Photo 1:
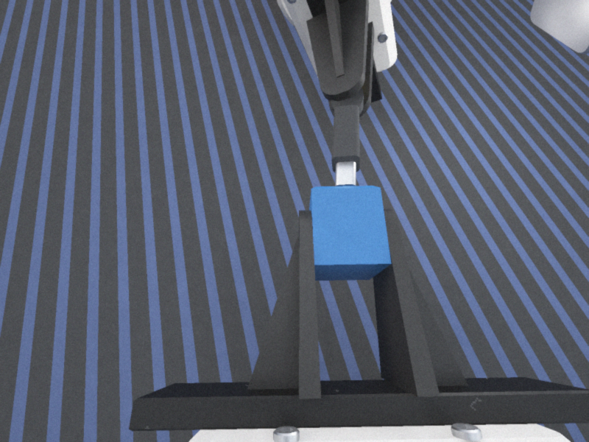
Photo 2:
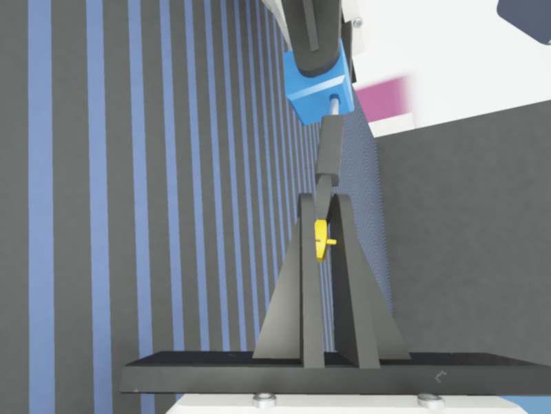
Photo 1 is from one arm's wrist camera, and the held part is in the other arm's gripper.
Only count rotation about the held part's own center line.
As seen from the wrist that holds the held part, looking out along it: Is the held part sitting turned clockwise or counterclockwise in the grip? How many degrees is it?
13° counterclockwise
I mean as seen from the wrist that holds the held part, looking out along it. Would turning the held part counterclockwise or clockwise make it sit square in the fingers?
Clockwise
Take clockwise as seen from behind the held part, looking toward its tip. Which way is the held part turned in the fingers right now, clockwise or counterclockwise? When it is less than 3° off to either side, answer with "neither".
Counterclockwise
